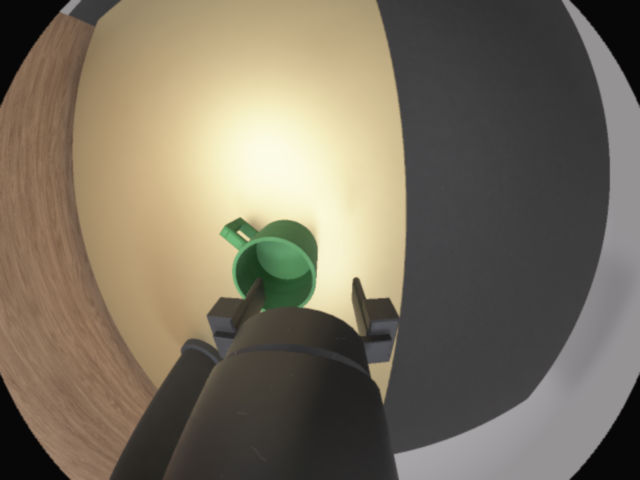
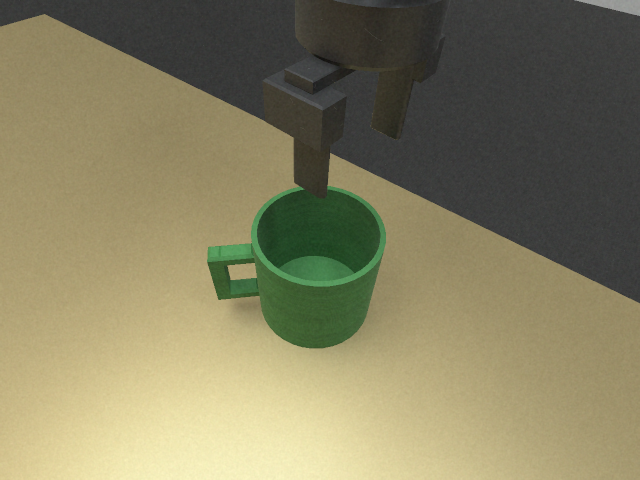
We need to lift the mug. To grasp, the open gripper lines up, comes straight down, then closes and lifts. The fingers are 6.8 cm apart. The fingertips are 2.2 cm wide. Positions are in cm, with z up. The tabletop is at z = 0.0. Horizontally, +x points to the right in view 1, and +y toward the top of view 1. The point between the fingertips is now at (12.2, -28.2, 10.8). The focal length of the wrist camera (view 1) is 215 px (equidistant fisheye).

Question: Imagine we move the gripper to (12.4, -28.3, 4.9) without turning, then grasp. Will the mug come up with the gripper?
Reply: Yes

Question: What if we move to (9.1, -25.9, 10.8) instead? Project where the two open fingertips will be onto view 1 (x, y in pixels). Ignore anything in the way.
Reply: (225, 261) and (311, 262)

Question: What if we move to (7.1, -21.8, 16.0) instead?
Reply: (151, 228) and (260, 222)
